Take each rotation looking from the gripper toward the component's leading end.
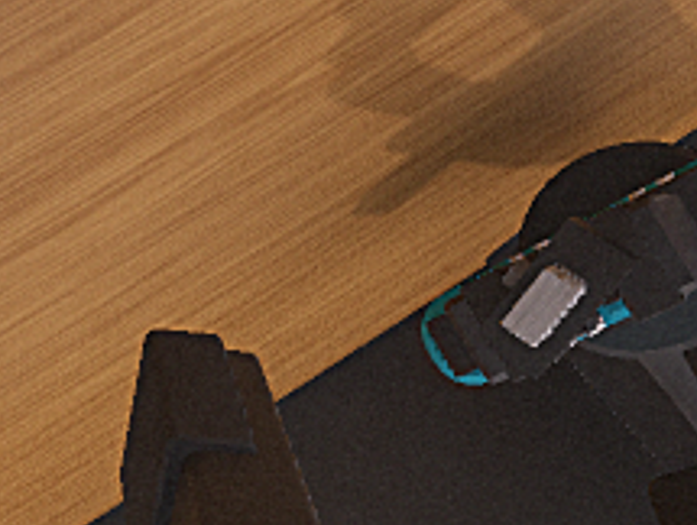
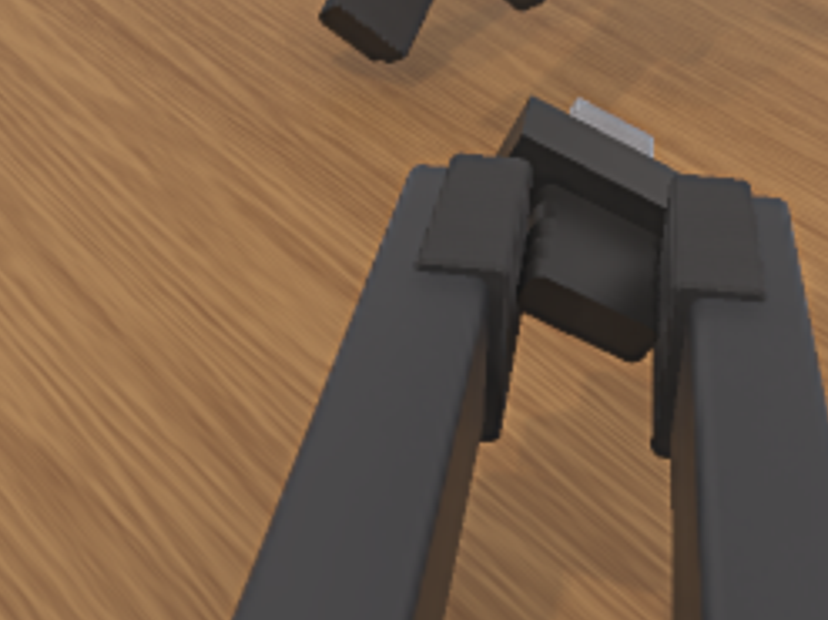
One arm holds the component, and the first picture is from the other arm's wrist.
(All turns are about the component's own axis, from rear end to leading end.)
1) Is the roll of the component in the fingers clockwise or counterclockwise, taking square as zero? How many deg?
24 degrees clockwise
